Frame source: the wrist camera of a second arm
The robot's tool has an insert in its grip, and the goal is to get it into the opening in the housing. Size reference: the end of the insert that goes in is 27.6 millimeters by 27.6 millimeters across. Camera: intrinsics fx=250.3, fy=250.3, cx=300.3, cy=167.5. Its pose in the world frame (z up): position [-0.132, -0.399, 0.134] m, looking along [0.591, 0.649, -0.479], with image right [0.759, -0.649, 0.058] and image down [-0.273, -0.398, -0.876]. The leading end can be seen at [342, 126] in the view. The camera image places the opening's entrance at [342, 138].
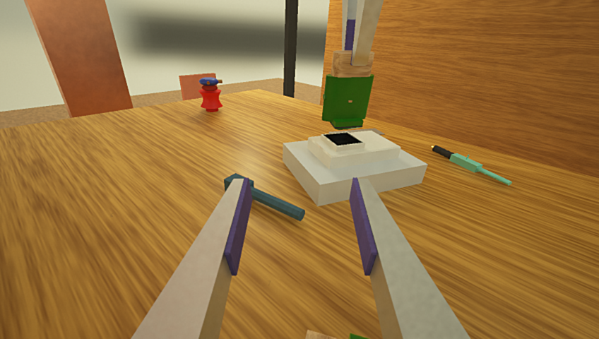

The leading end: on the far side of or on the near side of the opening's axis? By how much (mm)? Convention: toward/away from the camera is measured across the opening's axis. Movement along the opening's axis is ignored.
Can't tell exactly from this view: somewhere between 7 mm to the near side and 5 mm to the far side. A closer look or another angle would help.
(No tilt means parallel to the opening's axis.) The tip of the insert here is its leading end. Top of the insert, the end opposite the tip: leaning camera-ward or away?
Camera-ward
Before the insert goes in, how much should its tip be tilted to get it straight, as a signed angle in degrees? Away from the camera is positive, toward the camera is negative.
-6°
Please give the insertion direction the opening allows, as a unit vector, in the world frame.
[0.00, 0.00, -1.00]
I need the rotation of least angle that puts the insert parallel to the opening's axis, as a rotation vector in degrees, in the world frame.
[-4, 4, 0]
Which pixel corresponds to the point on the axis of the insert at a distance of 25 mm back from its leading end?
[346, 102]
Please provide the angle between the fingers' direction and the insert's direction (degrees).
6
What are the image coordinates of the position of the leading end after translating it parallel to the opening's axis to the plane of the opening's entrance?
[341, 137]
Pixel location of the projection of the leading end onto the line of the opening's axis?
[344, 127]
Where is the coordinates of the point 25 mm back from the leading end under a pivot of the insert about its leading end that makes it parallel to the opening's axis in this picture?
[346, 101]
